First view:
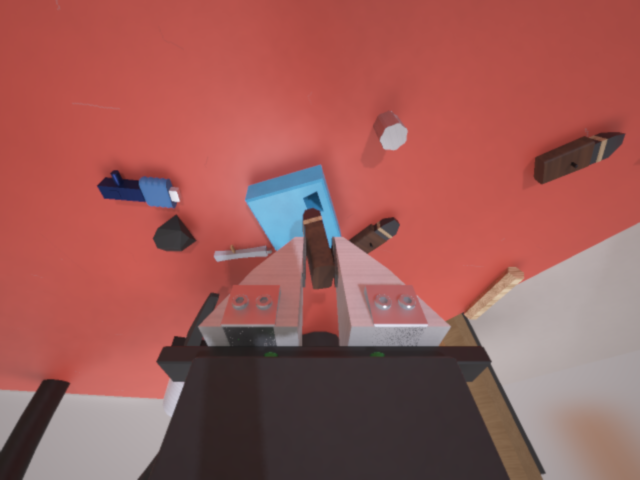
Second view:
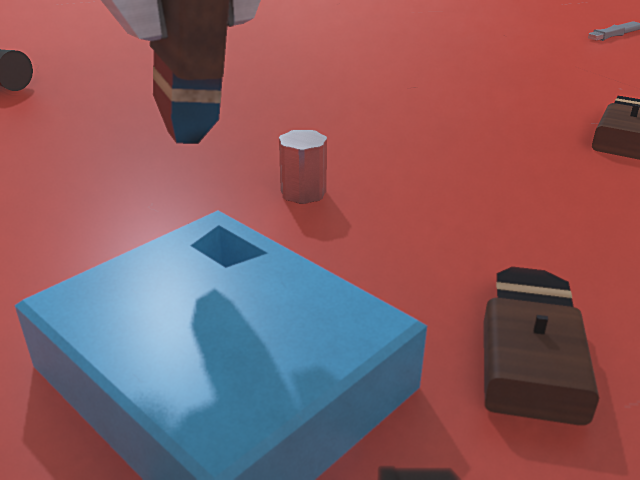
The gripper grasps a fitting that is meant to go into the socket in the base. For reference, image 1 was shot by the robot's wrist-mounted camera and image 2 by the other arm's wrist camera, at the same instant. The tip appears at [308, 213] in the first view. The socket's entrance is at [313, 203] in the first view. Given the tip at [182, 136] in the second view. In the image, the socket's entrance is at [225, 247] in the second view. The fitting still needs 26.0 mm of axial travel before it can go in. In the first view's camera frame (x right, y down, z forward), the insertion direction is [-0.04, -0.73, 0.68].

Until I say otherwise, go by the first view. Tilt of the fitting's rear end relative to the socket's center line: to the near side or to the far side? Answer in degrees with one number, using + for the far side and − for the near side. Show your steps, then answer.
If it were straight, the fitting would be seen about 40° from end-on
It's seen about 46° from end-on
Its rear end leans 46 - 40 = 6° to the far side, so its tip points to the near side
Answer: 6
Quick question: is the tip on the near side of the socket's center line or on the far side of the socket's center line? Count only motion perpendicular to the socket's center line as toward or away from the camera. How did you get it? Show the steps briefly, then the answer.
The first view: tip at [308, 213], socket at [313, 203]
The second view: tip at [182, 136], socket at [225, 247]
Let g be the gap along the axis, d the offset away from the first view's camera, and s the offset to the right in the first view
s ≈ -3.3 mm
In the first view it looks 5.6 mm out along the axis: 0.61 g + 0.79 d + 0.01 s = 5.6
In the second view it looks 27.5 mm out along the axis: 0.84 g - 0.5 d + 0.21 s = 27.5
Solving: g = 25.9 mm, d = -12.9 mm
Answer: Near side
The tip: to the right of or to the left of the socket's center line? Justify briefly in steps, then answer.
Tip at [308, 213], socket at [313, 203]
Gap along the axis ≈ 26.0 mm
Pushed straight in, it lands at [307, 189]
Its miss has a component of 4.6 px left
Scale that way ≈ 1.39 px/mm
Offset = 4.6 / 1.39 = 3.3 mm
Answer: Left
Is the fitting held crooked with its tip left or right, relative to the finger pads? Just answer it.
Left
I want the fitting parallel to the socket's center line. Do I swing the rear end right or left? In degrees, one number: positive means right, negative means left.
-7
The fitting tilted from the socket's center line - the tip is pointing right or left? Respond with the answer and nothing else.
Left
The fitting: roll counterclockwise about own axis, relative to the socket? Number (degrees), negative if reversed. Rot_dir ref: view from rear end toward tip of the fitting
-17
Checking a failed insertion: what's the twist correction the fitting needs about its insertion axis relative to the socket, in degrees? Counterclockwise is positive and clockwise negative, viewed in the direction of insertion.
17°
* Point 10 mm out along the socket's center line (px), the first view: [313, 212]
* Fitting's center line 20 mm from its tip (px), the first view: [314, 237]
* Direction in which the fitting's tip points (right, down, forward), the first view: [-0.16, -0.78, 0.60]
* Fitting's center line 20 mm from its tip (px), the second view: [185, 56]
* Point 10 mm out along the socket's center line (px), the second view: [222, 213]
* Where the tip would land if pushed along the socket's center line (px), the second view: [192, 228]
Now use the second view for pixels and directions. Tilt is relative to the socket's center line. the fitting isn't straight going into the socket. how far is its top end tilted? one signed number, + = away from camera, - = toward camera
-3°
